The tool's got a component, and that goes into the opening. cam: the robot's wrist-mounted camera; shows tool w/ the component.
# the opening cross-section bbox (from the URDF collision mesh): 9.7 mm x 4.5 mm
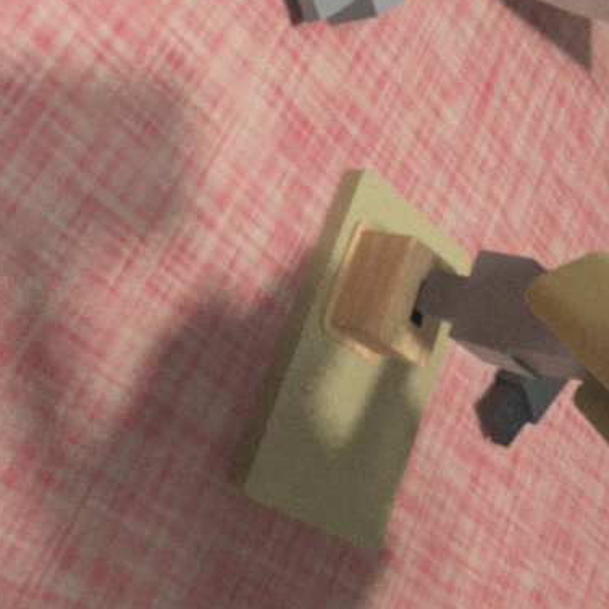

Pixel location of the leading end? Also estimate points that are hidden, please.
(427,292)

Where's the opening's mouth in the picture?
(421,303)

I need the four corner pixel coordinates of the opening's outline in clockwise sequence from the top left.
(422,277), (433,286), (420,328), (408,320)

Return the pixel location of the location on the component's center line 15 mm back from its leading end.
(496,309)

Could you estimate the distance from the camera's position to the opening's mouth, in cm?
16.4 cm

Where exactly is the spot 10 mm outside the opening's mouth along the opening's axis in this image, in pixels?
(467,313)

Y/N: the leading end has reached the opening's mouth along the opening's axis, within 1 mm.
Yes

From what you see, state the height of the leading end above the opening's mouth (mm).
0.4 mm

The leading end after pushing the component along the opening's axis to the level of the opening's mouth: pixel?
(425,291)

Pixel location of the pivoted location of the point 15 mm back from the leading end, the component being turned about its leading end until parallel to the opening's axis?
(499,307)

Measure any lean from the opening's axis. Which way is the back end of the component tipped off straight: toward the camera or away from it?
The back end is tipped toward the camera.
